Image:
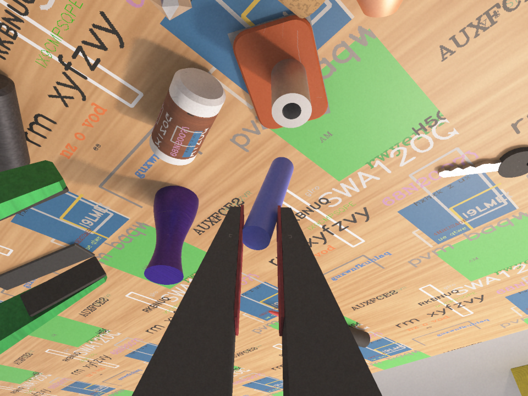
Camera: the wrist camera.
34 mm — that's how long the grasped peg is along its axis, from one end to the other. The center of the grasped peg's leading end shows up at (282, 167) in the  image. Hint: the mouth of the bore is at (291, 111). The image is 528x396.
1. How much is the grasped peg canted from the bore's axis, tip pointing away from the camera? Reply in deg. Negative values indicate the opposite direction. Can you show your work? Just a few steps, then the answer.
Tip at (282, 167)
30 mm back along its center line: (259, 227)
If it were straight, that would be at (286, 249)
The difference has a component of 19.3 px towards the camera
At about 2.74 px/mm, that's 19.3 / 2.74 = 7.0 mm
Its rear end leans asin(7.0 / 30) = 13° that way, so its tip points away from the camera
So: +13

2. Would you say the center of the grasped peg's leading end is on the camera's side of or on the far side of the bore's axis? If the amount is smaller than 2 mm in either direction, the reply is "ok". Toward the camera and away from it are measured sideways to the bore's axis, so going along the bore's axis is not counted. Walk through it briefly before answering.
Tip at (282, 167), bore at (291, 111)
Gap along the axis ≈ 43.8 mm
Pushed straight in, it lands at (278, 90)
Its miss has a component of 21.5 px towards the camera
Scale that way ≈ 2.33 px/mm
Offset = 21.5 / 2.33 = 9.2 mm
So: Camera's side

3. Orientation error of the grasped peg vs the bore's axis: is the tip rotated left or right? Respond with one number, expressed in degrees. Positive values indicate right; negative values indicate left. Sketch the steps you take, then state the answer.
Tip at (282, 167)
30 mm back along its center line: (259, 227)
If it were straight, that would be at (286, 249)
The difference has a component of 24.2 px left
At about 4.31 px/mm, that's 24.2 / 4.31 = 5.6 mm
Its rear end leans asin(5.6 / 30) = 11° that way, so its tip points right
So: +11
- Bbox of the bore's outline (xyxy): [282, 102, 301, 119]
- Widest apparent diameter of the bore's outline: 19 px
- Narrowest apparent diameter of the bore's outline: 16 px
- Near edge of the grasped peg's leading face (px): (282, 156)
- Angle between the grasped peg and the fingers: 17 degrees
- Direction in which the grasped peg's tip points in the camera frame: [0.21, -0.52, 0.83]
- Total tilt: 17 degrees
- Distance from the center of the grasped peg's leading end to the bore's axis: 10.2 mm
